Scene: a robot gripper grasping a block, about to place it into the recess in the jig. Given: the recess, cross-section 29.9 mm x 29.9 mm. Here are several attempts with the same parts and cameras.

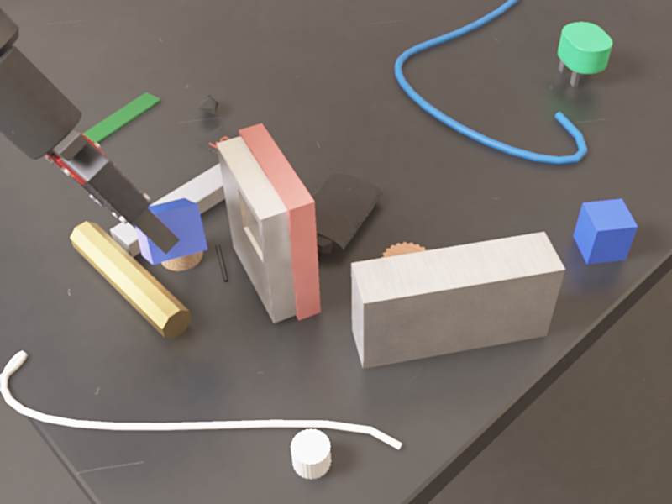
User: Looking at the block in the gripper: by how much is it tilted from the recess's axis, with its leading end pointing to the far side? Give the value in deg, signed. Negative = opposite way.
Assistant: +6
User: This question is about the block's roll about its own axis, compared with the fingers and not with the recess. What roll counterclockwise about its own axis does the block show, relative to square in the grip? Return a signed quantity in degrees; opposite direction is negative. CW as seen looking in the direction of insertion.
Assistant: +3
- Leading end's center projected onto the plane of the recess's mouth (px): [244, 207]
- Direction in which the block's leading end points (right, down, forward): [0.88, -0.27, 0.39]

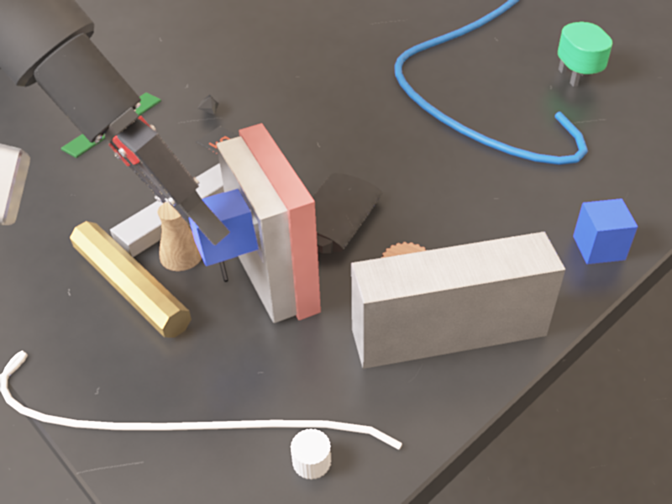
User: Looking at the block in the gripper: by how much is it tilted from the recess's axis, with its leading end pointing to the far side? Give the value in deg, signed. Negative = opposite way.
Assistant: -3
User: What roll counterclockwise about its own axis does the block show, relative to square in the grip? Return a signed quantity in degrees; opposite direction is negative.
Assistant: -29
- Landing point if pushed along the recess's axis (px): [249, 218]
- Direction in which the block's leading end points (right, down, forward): [0.92, -0.30, 0.24]

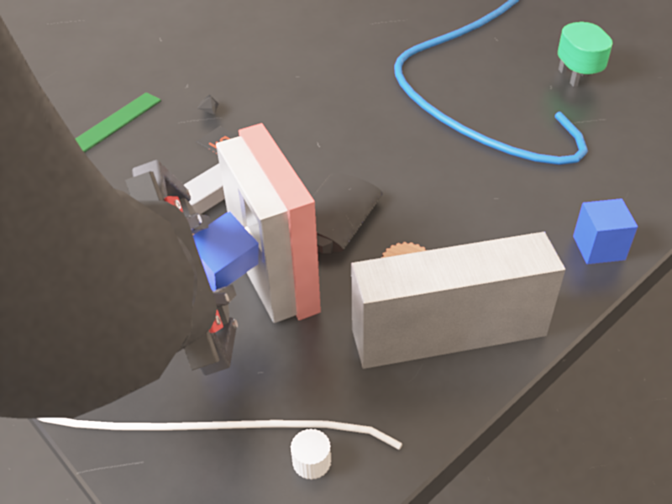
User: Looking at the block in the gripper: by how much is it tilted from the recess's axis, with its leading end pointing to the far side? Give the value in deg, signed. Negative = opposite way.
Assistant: +8
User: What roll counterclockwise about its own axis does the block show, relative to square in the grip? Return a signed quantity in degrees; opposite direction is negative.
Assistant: +27
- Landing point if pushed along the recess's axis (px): [252, 235]
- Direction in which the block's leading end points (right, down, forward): [0.75, -0.54, 0.38]
